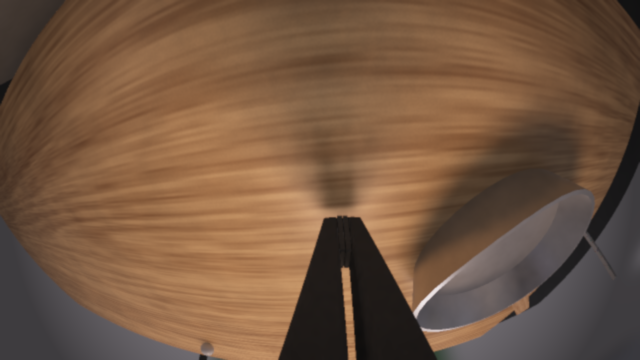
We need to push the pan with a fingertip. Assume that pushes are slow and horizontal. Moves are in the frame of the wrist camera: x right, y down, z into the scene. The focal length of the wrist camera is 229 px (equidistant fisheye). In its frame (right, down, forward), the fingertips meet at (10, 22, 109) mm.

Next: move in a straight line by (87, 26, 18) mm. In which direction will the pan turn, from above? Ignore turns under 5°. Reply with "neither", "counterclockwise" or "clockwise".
neither
